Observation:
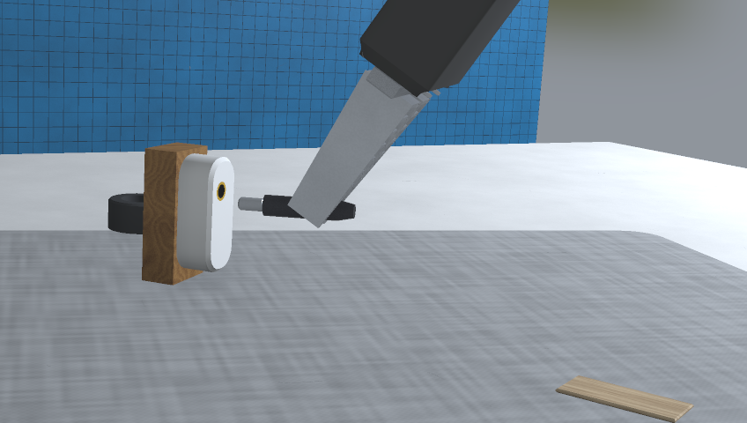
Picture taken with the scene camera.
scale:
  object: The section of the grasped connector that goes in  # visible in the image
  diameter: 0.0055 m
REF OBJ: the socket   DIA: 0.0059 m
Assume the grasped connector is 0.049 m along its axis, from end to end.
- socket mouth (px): x=221, y=191
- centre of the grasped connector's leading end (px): x=239, y=203
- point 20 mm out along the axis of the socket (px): x=264, y=196
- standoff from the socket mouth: 10.5 mm
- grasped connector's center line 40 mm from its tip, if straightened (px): x=328, y=215
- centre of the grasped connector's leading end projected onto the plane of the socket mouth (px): x=216, y=200
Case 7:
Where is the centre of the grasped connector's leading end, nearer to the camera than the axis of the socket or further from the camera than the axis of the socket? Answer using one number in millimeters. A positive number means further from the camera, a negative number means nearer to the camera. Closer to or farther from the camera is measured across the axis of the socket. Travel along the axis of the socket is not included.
-3.2
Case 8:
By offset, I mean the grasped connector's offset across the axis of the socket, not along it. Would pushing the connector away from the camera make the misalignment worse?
No
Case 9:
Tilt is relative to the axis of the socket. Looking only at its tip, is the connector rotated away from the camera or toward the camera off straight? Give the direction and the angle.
Toward the camera, 10°
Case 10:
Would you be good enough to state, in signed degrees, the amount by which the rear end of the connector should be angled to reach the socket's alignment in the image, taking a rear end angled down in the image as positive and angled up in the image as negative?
+3°
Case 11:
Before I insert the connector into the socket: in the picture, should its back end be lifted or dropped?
Dropped
